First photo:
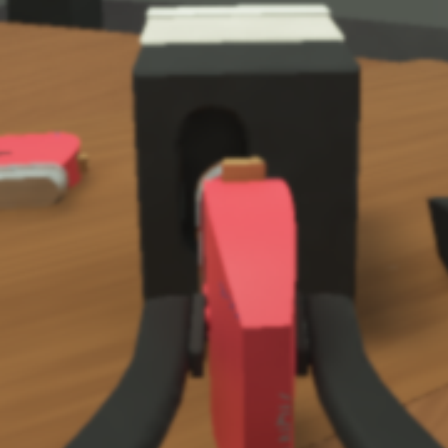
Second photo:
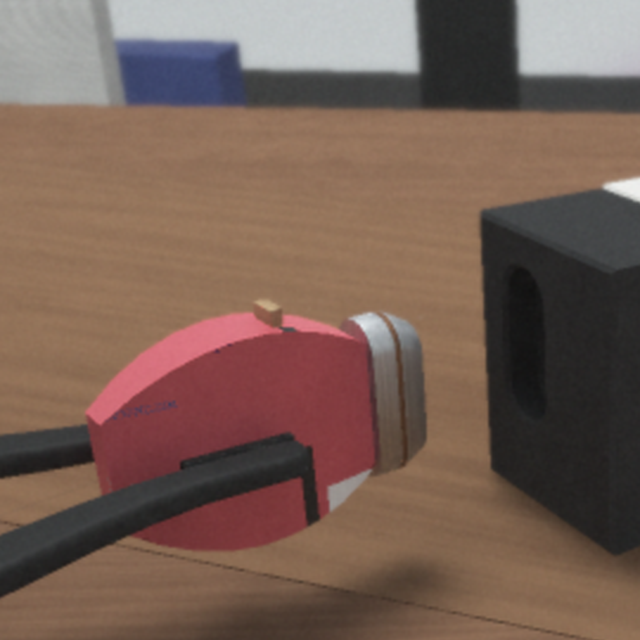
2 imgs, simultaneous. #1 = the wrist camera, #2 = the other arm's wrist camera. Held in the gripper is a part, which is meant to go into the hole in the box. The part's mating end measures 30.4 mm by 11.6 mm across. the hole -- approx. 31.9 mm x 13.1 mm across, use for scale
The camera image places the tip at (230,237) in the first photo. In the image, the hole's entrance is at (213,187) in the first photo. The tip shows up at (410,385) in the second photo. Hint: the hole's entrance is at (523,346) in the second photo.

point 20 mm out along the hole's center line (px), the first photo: (213,222)
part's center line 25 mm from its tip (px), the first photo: (244,295)
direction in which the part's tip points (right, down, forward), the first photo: [-0.08, -0.31, 0.95]
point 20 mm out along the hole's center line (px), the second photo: (434,370)
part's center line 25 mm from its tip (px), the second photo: (284,421)
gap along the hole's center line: 26.8 mm
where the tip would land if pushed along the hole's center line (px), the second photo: (531,352)
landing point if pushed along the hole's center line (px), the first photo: (228,188)

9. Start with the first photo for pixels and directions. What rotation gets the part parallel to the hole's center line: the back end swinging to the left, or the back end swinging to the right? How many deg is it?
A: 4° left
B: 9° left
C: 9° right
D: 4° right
A

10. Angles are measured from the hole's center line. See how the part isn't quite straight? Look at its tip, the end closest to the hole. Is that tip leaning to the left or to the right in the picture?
Left

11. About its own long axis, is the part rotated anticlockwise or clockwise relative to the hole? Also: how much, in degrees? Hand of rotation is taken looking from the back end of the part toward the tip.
0°
